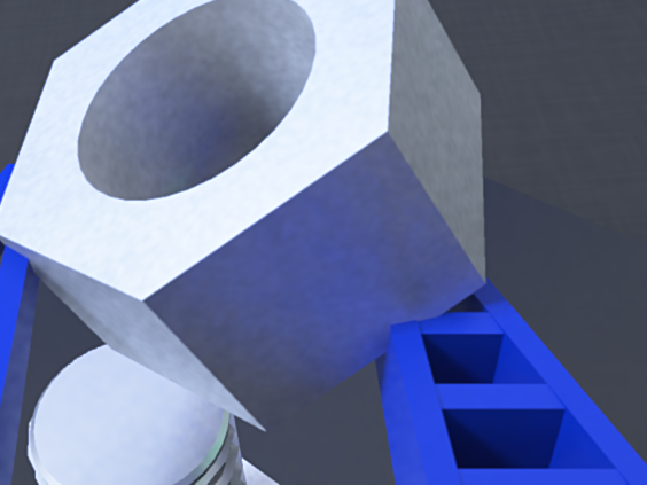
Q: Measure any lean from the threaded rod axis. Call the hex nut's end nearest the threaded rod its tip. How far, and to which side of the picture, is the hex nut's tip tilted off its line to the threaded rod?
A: 23° to the right
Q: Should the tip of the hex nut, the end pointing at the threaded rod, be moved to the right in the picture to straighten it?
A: No
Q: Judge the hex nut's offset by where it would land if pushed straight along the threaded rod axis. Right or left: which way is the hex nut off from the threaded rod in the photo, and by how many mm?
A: Right, 17.6 mm
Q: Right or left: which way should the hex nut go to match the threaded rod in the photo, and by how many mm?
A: Left, 17.6 mm
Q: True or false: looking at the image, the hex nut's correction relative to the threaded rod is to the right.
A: False
